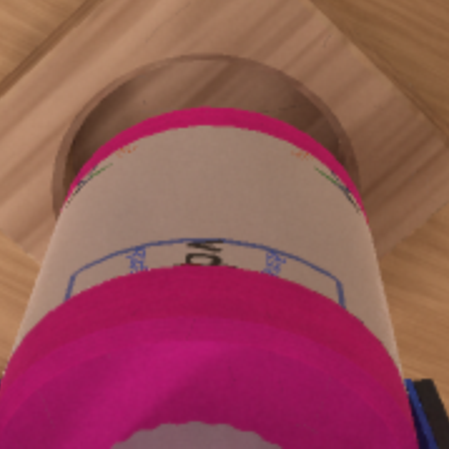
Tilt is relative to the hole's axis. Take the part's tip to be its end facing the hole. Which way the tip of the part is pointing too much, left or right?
It points too much to the right.
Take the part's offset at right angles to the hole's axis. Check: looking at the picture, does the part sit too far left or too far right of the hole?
Too far right
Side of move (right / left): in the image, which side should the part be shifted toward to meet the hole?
Left
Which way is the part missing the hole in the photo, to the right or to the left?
It's missing it to the right.
